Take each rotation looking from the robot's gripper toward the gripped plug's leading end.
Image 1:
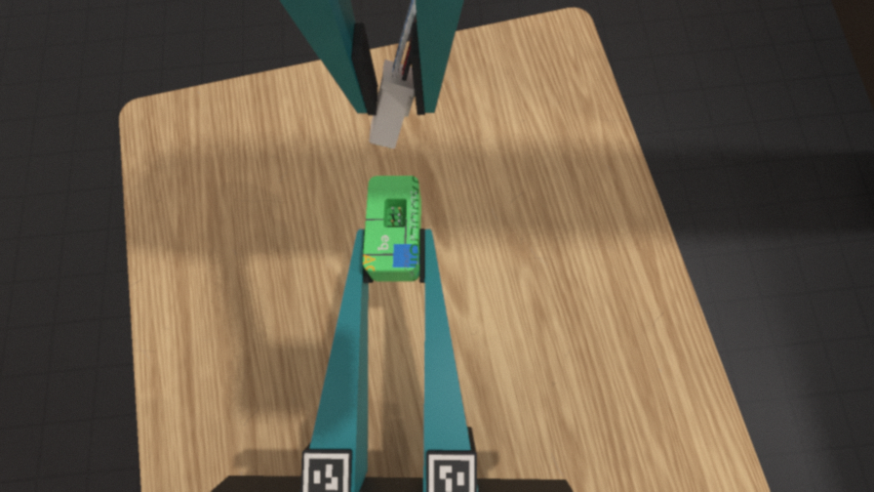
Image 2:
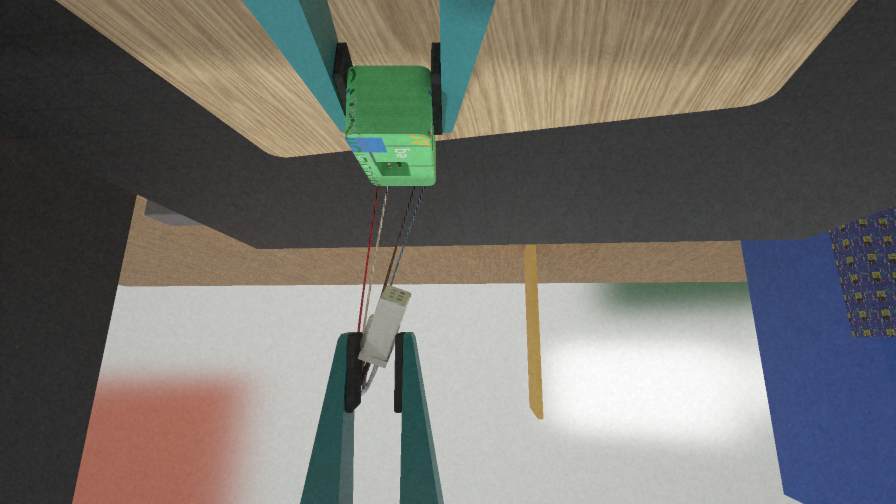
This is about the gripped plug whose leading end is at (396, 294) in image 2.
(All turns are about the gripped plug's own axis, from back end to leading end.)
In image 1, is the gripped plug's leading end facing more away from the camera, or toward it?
away
